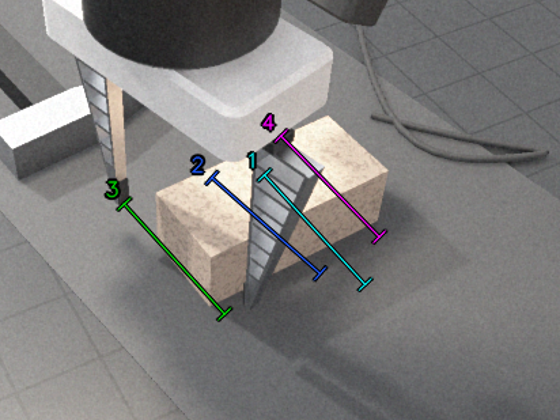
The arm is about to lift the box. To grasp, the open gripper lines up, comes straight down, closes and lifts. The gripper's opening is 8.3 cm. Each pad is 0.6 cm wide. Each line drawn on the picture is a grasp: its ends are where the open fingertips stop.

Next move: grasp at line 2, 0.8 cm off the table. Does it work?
Yes
